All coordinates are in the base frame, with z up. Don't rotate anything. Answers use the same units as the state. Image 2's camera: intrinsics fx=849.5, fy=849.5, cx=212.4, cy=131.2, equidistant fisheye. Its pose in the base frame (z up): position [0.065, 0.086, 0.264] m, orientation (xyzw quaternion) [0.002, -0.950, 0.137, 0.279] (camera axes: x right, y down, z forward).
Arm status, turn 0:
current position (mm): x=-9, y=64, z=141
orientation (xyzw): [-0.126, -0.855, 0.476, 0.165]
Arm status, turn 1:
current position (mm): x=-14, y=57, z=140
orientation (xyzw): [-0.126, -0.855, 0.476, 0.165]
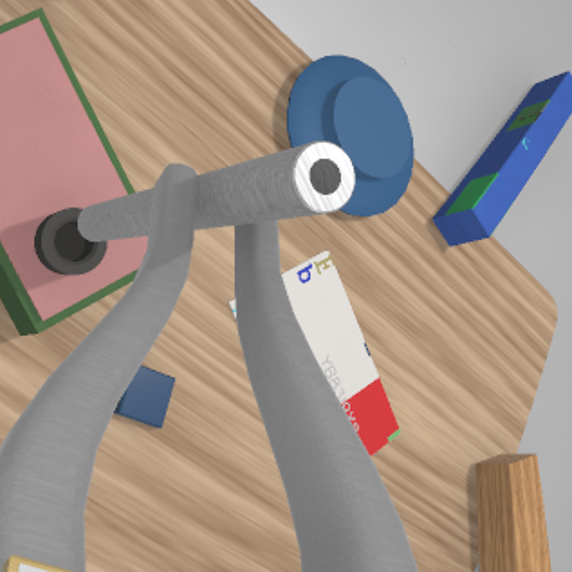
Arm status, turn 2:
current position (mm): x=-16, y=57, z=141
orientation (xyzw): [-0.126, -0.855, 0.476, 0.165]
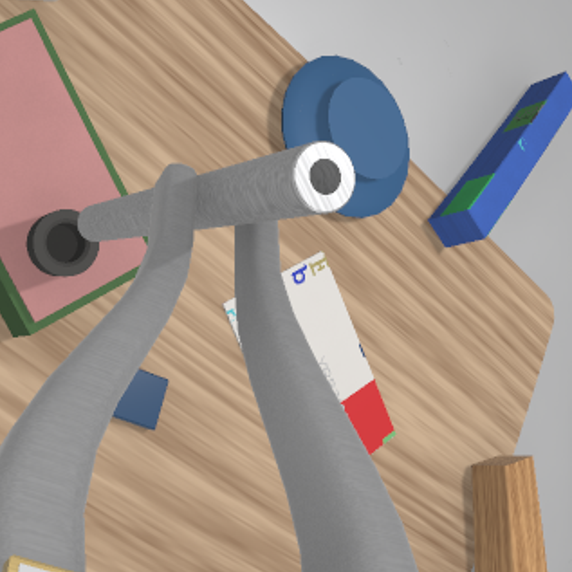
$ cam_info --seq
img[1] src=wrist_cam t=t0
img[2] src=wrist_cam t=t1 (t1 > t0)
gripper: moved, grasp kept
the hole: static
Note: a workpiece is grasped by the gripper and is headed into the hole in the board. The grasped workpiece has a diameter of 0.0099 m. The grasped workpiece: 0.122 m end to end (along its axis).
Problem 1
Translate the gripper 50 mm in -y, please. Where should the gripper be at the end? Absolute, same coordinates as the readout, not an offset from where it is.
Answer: x=-16, y=7, z=141
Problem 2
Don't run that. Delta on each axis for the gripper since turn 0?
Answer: x=-7, y=-7, z=0
